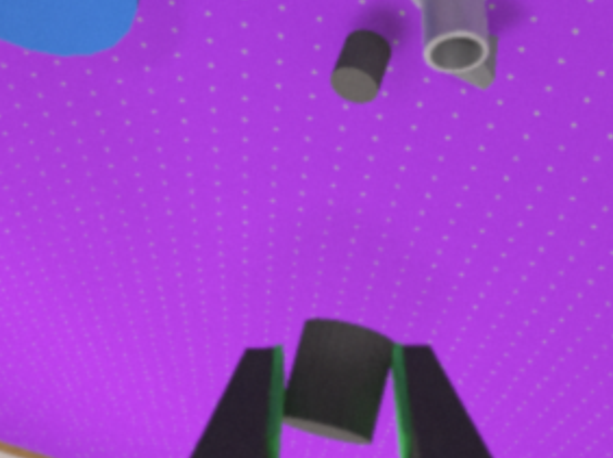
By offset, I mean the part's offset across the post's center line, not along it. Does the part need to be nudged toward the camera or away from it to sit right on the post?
Toward it

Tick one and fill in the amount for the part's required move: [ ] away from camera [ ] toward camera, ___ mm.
Toward camera, 21 mm

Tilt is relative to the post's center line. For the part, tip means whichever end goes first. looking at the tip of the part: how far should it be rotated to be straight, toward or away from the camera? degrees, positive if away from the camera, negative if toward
+4°

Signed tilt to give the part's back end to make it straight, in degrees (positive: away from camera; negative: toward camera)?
-4°

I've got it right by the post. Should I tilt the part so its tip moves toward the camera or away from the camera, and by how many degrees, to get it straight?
Tip away from the camera, 4°

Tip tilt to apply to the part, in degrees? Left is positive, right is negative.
+16°

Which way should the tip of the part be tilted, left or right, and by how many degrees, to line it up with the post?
Left, 16 degrees

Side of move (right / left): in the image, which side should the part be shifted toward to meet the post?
Right
